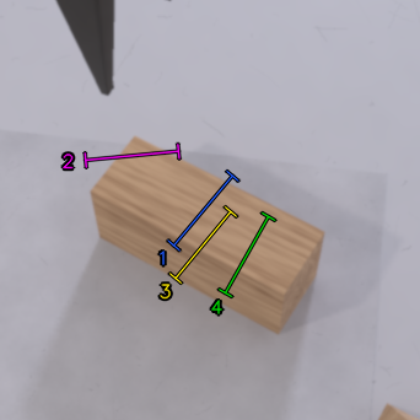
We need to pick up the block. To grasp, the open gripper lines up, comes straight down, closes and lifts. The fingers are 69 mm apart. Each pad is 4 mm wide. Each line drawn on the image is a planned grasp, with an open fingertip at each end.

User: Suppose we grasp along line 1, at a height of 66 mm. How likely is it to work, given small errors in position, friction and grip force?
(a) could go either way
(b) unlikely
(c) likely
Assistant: b
